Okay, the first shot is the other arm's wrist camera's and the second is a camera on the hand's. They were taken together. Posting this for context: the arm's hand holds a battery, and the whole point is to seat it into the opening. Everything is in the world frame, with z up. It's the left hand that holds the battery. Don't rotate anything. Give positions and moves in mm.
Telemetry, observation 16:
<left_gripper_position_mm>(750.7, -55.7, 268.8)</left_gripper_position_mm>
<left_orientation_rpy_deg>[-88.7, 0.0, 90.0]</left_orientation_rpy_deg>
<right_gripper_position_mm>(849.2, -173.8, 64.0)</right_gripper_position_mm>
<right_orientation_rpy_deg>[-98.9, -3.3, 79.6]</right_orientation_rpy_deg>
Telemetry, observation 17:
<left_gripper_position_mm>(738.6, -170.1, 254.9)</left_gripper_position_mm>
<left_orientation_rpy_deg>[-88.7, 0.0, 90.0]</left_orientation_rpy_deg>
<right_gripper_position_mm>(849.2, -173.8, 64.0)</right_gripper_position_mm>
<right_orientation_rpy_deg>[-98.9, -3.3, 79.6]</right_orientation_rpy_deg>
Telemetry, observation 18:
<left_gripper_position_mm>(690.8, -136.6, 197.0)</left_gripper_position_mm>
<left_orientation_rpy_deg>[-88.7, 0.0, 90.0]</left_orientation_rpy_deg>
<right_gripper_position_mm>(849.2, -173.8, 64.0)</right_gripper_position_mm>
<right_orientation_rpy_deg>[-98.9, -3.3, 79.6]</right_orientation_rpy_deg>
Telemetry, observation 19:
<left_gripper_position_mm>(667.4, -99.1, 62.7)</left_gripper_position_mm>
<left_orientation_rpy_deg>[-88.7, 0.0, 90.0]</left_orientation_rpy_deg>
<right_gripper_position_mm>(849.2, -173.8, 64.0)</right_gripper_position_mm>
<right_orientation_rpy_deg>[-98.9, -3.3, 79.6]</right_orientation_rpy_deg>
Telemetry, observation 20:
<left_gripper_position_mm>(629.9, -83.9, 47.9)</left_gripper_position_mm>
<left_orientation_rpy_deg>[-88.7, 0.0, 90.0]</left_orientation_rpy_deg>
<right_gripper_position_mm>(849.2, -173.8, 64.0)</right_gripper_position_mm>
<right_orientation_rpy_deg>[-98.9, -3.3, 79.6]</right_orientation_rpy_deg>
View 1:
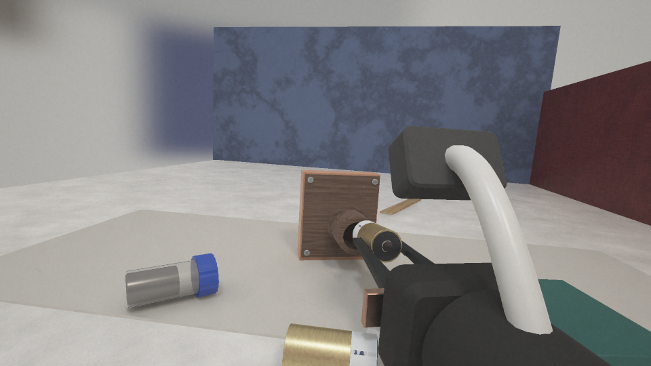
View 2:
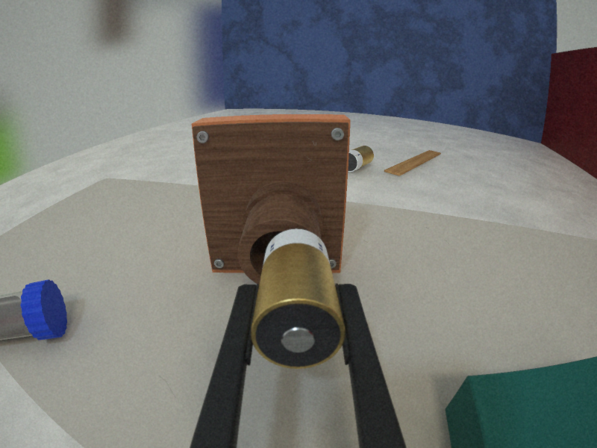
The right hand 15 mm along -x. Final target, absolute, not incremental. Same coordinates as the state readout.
(834.2, -173.8, 64.0)
